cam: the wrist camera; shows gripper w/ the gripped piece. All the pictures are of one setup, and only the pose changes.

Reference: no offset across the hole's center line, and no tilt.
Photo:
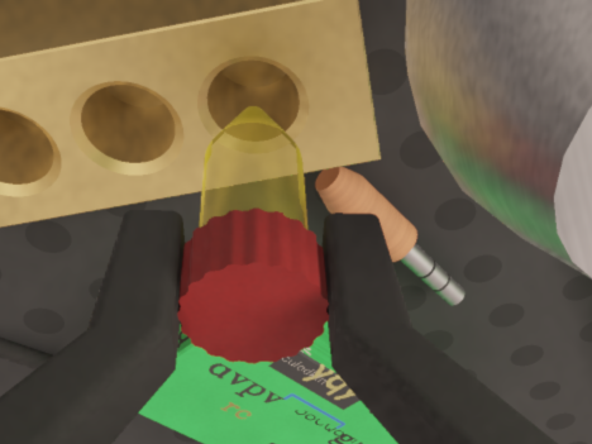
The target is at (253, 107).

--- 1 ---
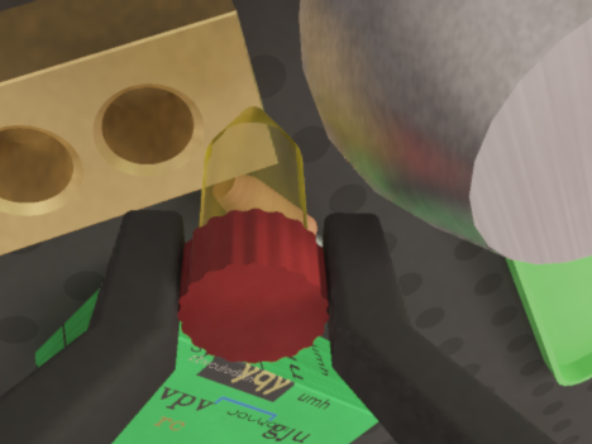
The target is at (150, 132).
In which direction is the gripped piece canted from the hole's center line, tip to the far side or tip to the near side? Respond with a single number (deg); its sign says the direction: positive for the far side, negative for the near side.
4
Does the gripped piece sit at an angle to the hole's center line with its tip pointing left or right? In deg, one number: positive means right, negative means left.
13
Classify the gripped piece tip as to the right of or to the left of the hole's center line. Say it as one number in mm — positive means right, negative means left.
19.8
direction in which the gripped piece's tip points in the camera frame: [-0.09, -0.73, 0.68]

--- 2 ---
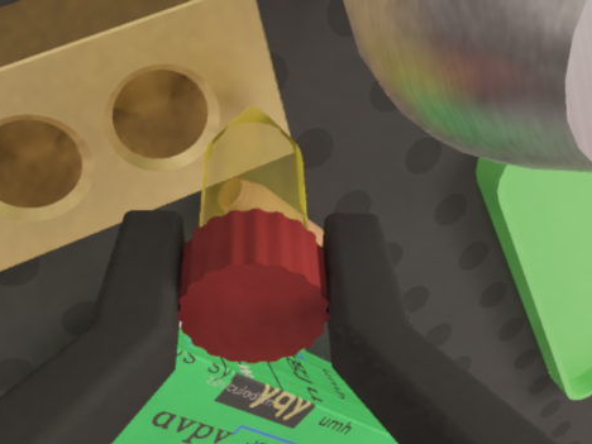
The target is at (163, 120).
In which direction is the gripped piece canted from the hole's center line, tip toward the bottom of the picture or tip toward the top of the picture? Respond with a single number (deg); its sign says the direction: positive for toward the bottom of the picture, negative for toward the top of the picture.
-5
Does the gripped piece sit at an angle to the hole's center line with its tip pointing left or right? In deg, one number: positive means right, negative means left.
20
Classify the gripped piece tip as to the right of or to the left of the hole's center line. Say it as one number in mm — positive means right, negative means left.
16.2
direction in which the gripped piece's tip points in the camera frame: [-0.09, -0.73, 0.68]

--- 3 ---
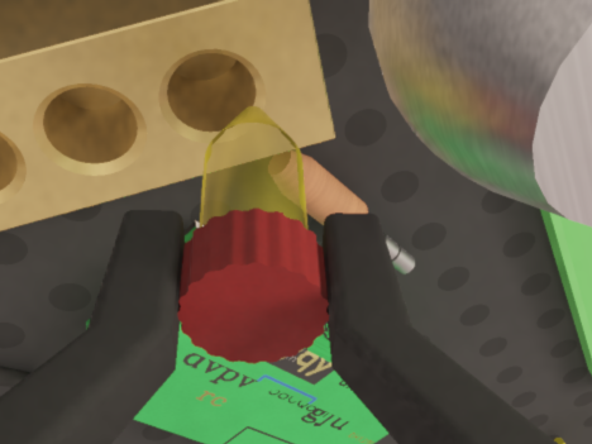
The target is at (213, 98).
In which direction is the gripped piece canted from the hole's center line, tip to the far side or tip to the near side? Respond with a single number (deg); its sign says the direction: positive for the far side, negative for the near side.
2
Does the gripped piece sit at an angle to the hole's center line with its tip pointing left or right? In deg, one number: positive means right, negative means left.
9
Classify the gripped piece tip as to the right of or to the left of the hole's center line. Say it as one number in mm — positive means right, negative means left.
6.7
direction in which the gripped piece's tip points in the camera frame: [-0.09, -0.73, 0.68]

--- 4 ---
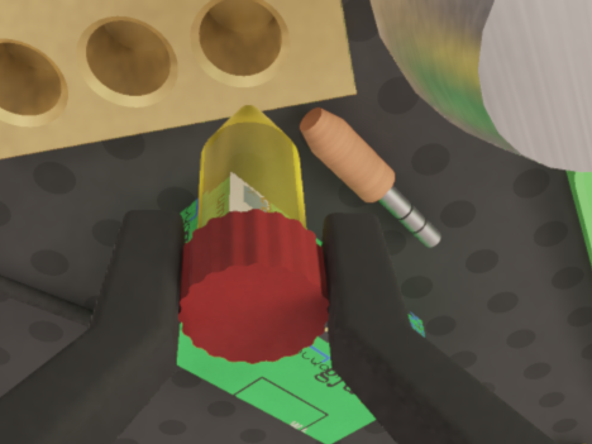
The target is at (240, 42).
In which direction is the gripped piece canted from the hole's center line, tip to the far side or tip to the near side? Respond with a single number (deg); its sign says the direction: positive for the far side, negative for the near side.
0
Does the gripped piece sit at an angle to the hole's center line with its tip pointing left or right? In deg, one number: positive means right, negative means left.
-1
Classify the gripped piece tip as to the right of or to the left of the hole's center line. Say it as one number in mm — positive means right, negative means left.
1.9
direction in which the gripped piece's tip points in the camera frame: [-0.11, -0.74, 0.67]

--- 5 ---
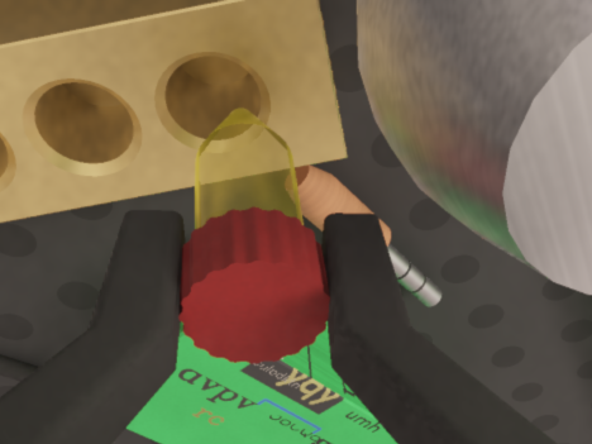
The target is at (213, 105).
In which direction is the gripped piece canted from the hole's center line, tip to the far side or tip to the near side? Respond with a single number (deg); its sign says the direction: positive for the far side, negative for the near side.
1
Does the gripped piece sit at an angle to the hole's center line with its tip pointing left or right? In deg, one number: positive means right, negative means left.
-2
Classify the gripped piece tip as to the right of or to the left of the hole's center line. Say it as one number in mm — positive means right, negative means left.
5.2
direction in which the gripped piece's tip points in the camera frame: [-0.15, -0.72, 0.68]

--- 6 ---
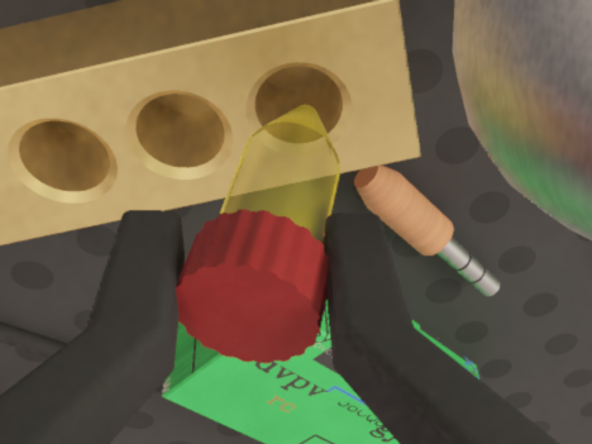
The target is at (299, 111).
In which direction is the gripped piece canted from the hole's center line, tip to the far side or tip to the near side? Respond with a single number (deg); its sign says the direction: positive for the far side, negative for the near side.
0
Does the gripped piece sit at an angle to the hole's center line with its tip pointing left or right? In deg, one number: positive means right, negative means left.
13
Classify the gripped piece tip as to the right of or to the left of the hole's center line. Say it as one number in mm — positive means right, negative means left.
1.3
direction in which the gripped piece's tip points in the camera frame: [0.13, -0.74, 0.66]

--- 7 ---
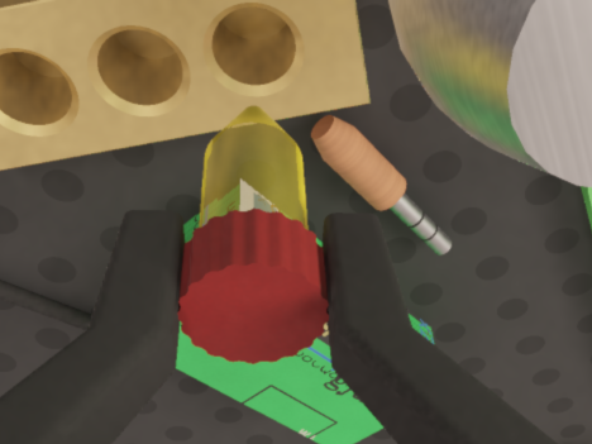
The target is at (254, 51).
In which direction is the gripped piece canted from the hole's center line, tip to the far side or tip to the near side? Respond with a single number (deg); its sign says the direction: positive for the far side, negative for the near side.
0
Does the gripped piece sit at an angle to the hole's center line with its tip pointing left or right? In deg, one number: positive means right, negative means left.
0
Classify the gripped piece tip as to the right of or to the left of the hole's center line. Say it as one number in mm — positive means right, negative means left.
-0.1
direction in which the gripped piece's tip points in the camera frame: [-0.09, -0.73, 0.67]
